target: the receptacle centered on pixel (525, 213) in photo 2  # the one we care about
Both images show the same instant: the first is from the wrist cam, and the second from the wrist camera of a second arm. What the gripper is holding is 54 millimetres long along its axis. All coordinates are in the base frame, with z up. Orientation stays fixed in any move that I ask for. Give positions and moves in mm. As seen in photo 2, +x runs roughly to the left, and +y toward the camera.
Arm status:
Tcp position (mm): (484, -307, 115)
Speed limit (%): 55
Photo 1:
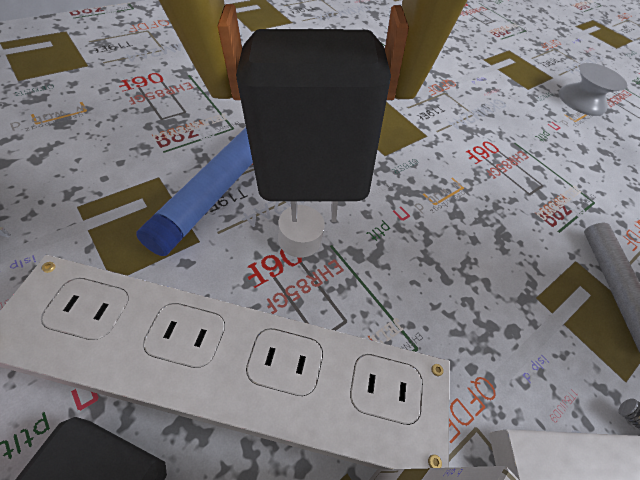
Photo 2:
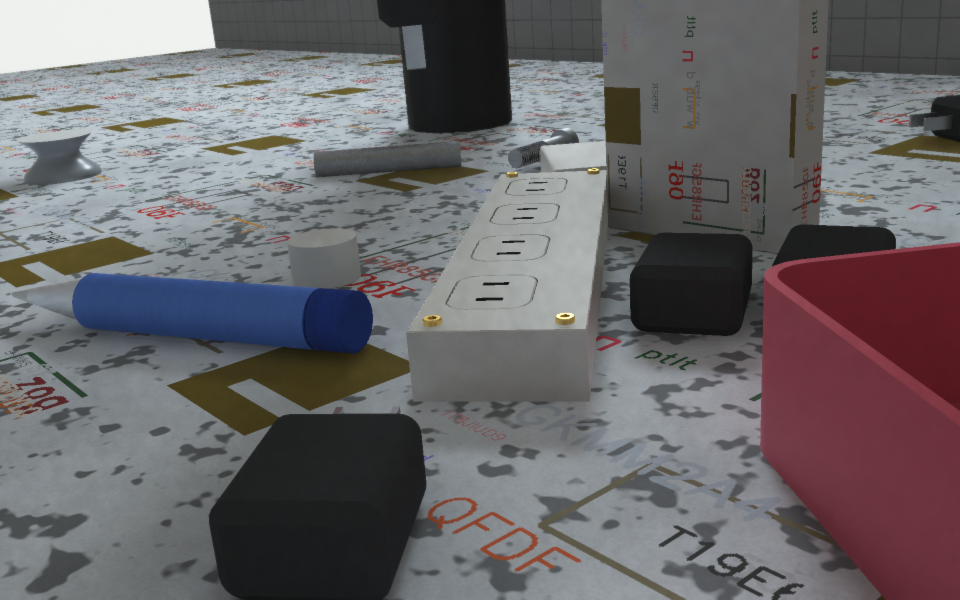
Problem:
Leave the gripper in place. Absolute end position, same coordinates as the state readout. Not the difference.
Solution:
(484, -307, 115)
